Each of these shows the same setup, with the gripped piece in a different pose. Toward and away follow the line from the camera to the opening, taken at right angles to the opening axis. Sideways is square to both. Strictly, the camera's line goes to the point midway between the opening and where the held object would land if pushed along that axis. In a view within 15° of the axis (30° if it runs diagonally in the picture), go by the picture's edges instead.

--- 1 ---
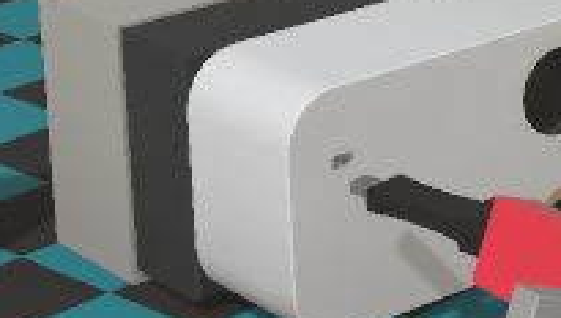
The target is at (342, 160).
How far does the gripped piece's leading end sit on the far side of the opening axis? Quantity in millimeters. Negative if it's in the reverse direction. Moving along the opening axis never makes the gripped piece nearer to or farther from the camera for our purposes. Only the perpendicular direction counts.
+1.7
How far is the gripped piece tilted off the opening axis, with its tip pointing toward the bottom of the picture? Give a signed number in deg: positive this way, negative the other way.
+5

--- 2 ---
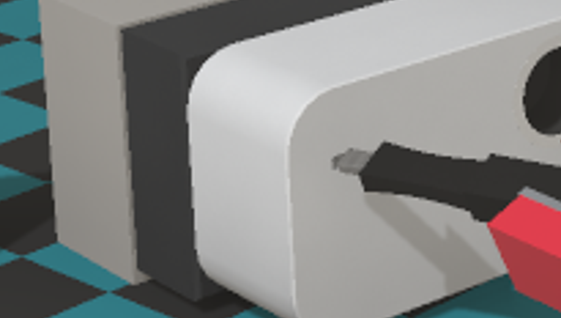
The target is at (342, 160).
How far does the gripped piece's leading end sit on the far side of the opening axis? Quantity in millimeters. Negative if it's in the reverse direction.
-1.5
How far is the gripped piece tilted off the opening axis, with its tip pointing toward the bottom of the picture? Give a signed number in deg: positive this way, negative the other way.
+11

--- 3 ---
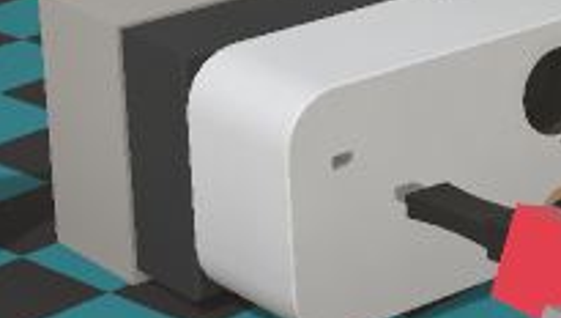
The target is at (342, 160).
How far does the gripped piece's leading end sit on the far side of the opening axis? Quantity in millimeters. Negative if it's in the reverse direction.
-3.1
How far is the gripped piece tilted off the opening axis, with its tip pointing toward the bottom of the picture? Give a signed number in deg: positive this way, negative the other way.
+2

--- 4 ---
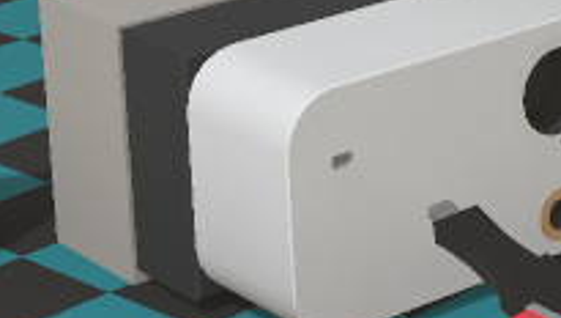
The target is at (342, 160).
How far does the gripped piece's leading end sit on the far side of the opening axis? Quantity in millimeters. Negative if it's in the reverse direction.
+1.1
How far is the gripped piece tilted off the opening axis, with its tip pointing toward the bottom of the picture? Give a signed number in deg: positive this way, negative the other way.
-10

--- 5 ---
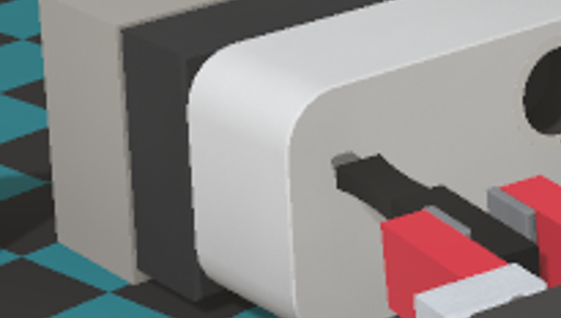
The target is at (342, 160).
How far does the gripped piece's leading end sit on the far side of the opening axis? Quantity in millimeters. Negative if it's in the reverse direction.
-1.9
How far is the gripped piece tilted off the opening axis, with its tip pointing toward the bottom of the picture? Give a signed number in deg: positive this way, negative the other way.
-5

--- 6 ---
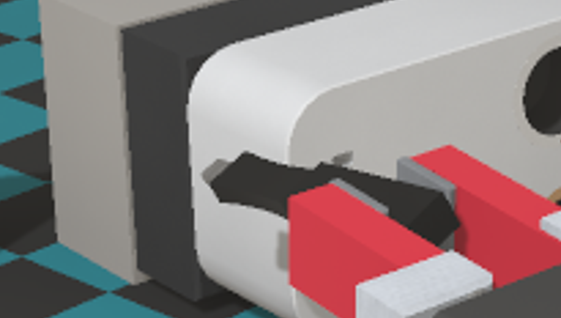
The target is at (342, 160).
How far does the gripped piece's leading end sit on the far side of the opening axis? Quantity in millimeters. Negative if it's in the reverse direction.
-29.7
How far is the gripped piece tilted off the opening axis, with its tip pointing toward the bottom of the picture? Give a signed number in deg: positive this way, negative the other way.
+6

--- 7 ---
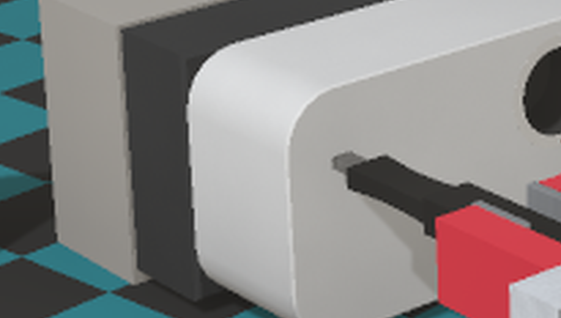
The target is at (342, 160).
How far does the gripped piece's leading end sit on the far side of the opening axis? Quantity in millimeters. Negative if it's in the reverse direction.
0.0
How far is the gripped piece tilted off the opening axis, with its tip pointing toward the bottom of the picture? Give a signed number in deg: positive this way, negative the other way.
0
